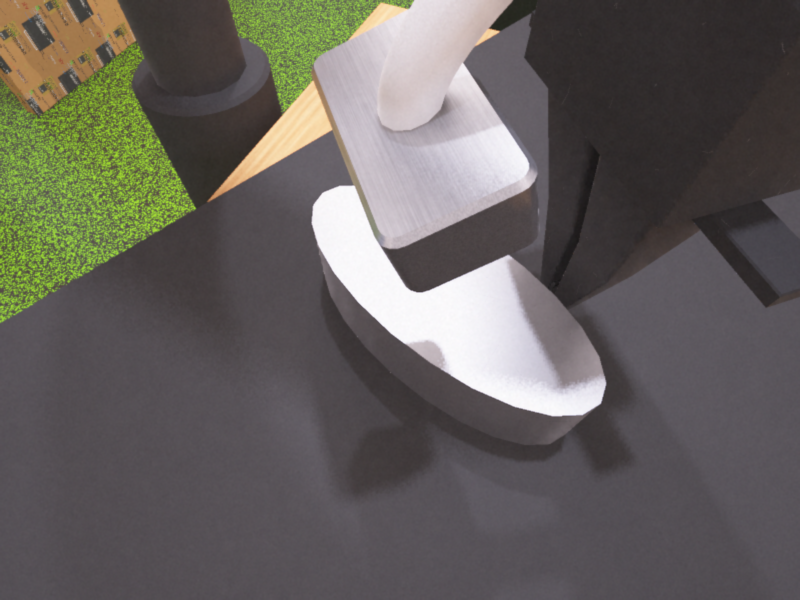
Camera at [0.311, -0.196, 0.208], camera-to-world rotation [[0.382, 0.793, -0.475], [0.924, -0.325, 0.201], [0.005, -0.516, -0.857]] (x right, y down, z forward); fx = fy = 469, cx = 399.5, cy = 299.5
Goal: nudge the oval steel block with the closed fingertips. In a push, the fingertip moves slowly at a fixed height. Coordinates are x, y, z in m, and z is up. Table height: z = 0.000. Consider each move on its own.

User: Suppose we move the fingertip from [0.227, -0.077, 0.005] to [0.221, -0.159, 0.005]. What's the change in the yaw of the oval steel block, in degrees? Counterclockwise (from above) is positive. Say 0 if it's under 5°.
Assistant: -27

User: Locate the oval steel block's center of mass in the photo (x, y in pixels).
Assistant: [439, 309]

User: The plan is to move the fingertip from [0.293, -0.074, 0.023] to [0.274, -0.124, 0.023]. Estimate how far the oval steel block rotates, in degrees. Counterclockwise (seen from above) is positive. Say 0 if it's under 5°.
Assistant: -13

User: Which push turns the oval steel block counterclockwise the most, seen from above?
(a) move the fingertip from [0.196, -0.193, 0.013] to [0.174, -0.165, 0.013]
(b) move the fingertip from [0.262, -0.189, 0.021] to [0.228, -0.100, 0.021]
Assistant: (b)
